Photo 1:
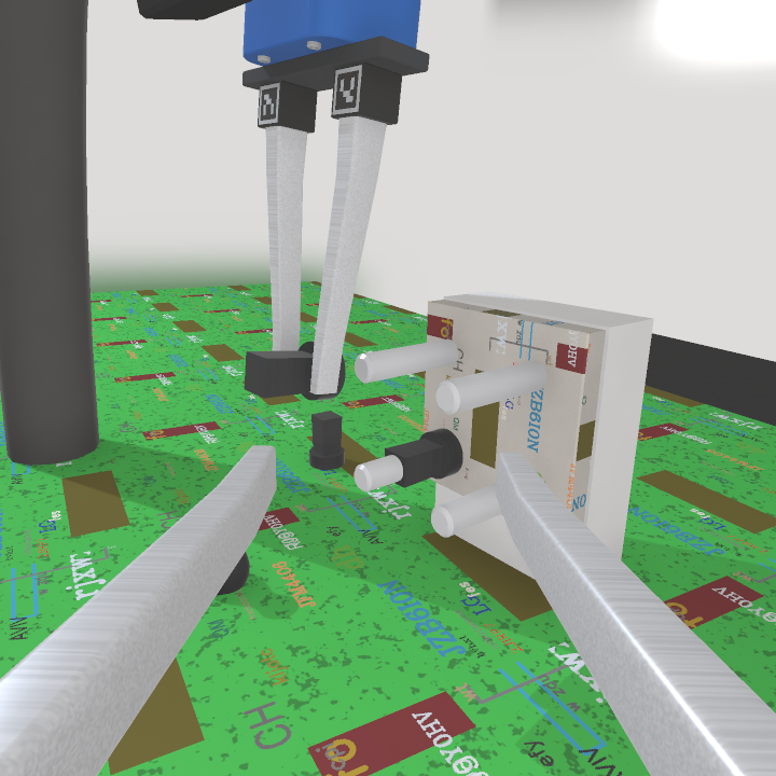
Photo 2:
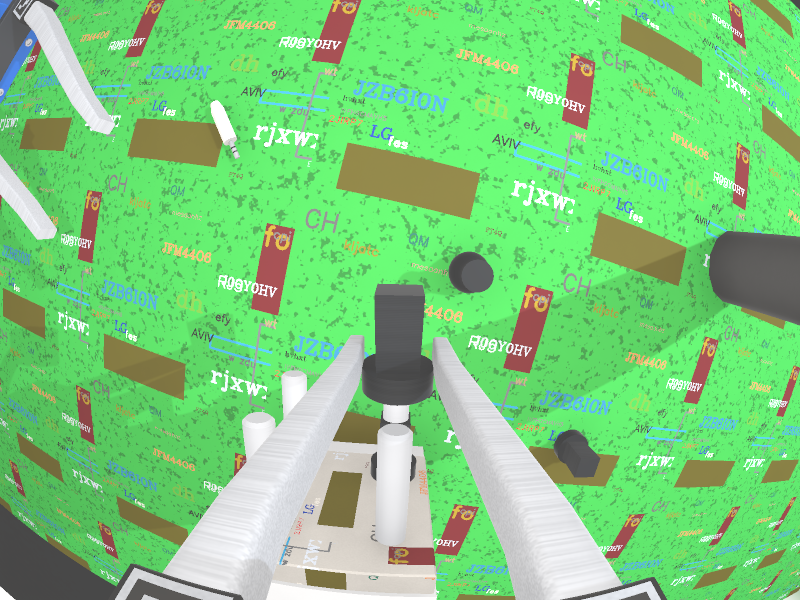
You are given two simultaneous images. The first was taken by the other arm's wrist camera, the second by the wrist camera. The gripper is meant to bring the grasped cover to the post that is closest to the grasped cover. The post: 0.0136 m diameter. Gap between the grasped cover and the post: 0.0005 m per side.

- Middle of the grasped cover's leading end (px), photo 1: [328, 370]
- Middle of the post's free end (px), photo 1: [361, 369]
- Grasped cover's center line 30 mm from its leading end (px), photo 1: [268, 373]
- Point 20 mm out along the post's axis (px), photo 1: [324, 376]
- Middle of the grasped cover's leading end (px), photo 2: [397, 388]
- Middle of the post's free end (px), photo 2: [395, 429]
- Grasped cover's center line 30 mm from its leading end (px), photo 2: [399, 308]
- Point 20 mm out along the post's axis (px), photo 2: [398, 381]
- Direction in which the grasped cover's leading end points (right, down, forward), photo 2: [-0.03, 0.97, 0.25]
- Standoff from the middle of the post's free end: 18.1 mm
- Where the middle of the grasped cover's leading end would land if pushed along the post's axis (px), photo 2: [395, 432]
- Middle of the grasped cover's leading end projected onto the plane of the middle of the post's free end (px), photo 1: [361, 363]

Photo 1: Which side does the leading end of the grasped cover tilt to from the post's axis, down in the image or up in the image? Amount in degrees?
Down, 5.7°

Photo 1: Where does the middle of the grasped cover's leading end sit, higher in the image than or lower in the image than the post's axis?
Higher

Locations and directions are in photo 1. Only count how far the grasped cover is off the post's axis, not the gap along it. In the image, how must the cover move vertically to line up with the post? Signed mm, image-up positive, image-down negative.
-2.3 mm

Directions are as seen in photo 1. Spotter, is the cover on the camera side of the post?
Yes

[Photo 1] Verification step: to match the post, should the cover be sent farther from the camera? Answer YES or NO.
YES

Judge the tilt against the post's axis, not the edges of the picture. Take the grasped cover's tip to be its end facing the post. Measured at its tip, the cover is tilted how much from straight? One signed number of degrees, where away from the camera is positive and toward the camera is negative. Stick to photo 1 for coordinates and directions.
+3.2°
